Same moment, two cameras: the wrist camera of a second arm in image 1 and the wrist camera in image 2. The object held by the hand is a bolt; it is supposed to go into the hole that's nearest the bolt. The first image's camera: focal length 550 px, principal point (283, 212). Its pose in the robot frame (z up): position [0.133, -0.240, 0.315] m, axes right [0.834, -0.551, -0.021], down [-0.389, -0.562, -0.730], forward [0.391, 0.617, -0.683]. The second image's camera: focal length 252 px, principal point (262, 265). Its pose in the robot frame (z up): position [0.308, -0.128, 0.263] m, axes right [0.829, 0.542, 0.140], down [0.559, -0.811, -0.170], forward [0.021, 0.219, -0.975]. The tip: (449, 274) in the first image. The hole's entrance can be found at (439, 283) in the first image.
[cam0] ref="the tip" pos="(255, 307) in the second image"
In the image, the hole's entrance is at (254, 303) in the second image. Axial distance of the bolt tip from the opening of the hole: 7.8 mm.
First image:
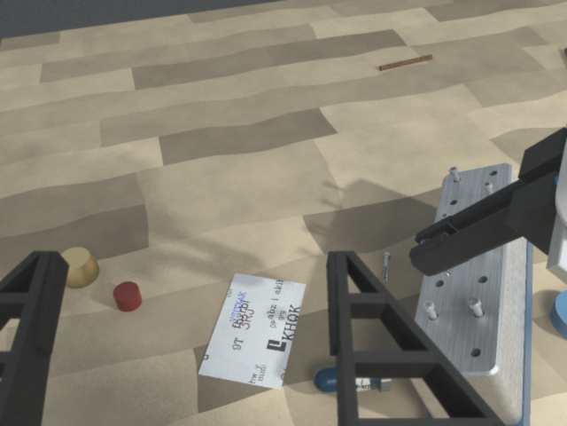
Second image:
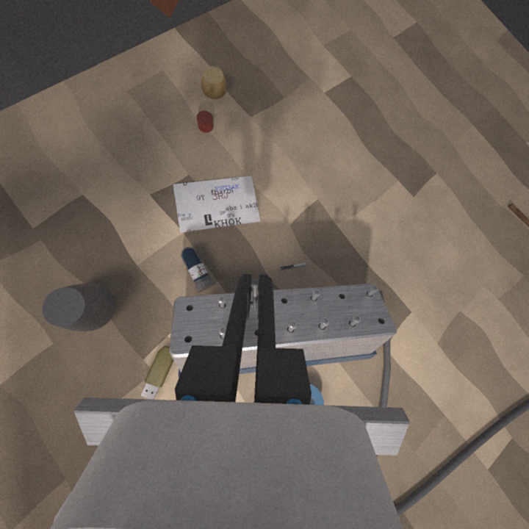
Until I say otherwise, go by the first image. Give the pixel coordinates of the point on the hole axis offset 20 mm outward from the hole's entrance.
(428, 260)
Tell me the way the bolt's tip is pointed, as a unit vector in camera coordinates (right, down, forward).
[0.61, 0.67, 0.41]
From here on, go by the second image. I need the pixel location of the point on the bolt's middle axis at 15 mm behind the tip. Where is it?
(255, 294)
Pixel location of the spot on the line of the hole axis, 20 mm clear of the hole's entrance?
(255, 289)
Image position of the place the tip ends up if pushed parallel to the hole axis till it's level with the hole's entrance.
(254, 312)
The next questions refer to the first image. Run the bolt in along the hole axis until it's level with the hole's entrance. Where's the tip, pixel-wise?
(453, 283)
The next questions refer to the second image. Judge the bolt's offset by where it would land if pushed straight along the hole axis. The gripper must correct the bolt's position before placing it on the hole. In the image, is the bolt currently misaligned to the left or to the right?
To the right
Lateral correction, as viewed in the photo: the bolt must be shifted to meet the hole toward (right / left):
Left
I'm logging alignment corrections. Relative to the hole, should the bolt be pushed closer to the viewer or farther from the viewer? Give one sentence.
It should be pushed farther from the viewer.
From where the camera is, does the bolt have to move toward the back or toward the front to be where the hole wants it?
back
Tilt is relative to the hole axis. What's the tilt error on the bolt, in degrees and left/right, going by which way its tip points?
5° right
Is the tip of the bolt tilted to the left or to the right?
The tip is tilted to the right.
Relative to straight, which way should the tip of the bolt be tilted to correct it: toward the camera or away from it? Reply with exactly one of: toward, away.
away
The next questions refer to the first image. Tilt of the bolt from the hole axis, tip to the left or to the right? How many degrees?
Hard to tell from this view: somewhere between 20 degrees left and 27 degrees right. I'd look again from closer, or from another side.
